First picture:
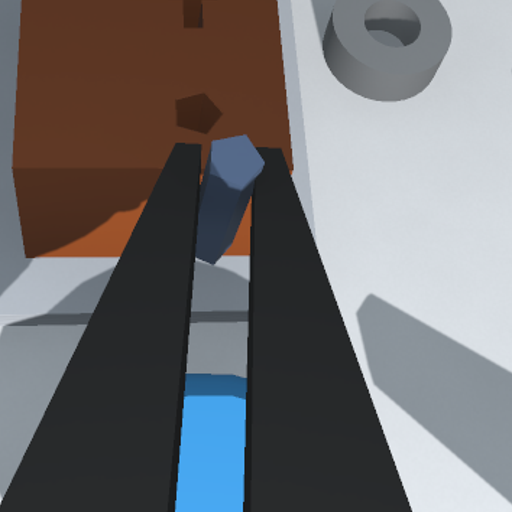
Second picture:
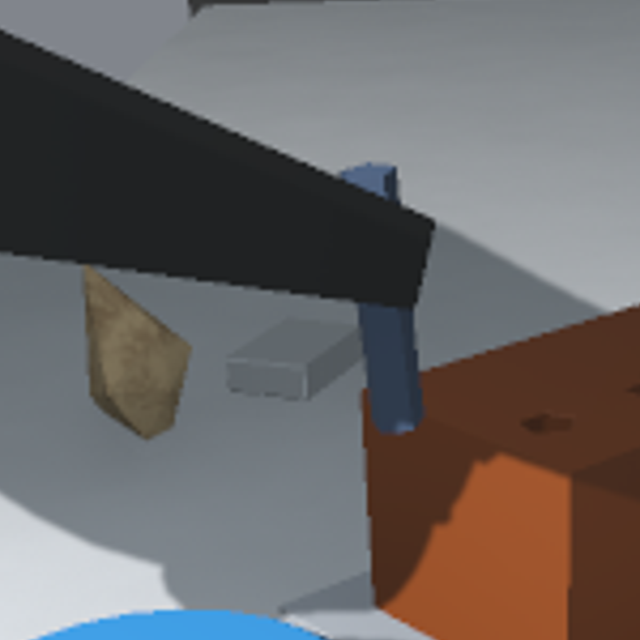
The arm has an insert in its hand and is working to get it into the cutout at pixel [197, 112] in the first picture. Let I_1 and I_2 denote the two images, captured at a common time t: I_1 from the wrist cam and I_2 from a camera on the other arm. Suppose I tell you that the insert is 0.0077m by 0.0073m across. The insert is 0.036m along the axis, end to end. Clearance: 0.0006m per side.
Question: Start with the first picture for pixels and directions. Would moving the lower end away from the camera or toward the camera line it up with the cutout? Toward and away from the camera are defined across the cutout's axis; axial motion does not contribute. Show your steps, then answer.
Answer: The first picture: lower end at [207, 242], cutout at [197, 112]
The second picture: lower end at [398, 422], cutout at [548, 422]
Let g be the gap along the axis, d the offset away from the first picture's camera, and s the offset to the right in the first picture
s ≈ 6.3 mm
In the first picture it looks -21.0 mm out along the axis: 0.52 g + 0.85 d - 0.03 s = -21.0
In the second picture it looks 0.1 mm out along the axis: 0.94 g + 0.18 d - 0.3 s = 0.1
Solving: g = 7.7 mm, d = -29.2 mm
So: away
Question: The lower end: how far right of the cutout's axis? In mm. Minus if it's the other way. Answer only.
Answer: 6.3
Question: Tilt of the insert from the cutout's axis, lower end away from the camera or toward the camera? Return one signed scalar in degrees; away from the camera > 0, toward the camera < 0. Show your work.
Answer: If it were straight, the insert would be seen about 24° from end-on
It's seen about 19° from end-on
Its top leans 24 - 19 = 5° toward the camera, so its lower end points away from the camera
So: 5
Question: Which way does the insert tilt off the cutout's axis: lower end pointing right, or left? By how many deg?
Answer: left, 1°
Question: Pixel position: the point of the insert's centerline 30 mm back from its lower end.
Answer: [230, 175]
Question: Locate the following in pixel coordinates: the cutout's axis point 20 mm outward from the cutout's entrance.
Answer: [207, 52]
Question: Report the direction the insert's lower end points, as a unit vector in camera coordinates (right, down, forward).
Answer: [-0.14, 0.41, 0.90]
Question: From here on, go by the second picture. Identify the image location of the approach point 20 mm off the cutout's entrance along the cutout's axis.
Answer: [549, 296]
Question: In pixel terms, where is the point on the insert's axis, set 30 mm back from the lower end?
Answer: [372, 214]
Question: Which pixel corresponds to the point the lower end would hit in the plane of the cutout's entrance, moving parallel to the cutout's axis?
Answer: [400, 473]
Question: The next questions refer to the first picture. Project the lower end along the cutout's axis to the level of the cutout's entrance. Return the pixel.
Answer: [203, 260]
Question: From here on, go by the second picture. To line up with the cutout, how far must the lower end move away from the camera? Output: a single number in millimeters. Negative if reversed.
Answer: 19.4
